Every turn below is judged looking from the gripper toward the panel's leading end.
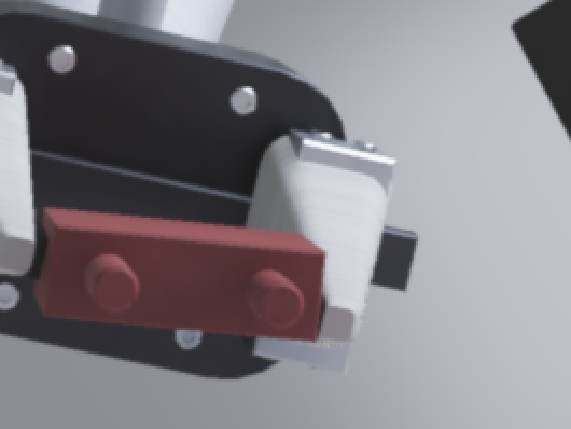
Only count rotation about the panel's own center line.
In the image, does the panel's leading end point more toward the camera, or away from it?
Toward
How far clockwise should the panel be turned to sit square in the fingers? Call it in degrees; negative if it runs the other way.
-6
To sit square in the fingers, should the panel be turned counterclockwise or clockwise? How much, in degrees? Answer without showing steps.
6 degrees counterclockwise
